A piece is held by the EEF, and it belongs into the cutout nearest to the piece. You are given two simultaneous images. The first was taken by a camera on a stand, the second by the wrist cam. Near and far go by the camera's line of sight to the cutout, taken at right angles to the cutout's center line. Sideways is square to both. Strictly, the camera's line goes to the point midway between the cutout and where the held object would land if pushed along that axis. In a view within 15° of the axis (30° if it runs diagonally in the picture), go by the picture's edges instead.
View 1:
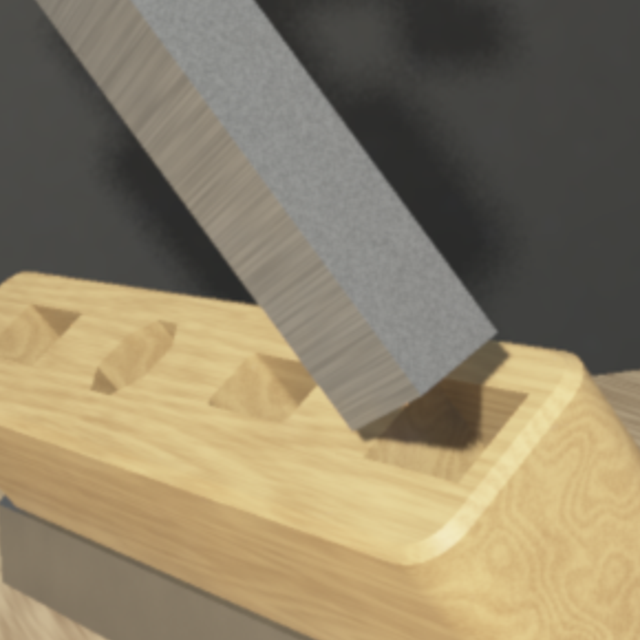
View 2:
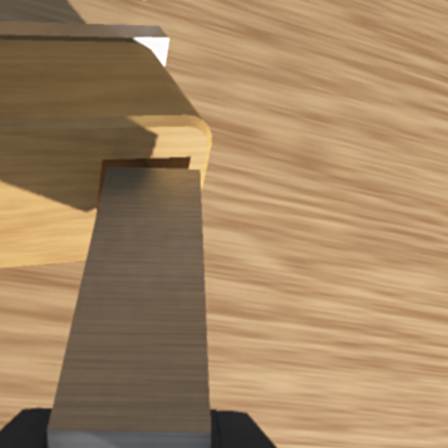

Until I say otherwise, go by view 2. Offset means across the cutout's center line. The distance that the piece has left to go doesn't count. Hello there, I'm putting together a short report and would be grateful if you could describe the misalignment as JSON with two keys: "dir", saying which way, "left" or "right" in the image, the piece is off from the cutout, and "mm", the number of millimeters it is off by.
{"dir": "right", "mm": 1}
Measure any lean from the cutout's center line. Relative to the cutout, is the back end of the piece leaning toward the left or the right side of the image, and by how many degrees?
Toward the left side, 13 degrees
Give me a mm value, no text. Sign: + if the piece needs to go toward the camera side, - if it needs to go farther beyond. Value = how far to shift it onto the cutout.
-1
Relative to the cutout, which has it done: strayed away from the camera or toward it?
toward
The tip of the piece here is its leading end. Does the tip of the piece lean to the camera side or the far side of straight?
It leans to the far side, by 22°.
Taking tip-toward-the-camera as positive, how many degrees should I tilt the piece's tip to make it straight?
22 degrees
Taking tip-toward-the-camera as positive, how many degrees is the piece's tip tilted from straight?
-22 degrees
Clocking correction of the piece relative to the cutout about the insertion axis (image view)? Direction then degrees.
CW 6 deg
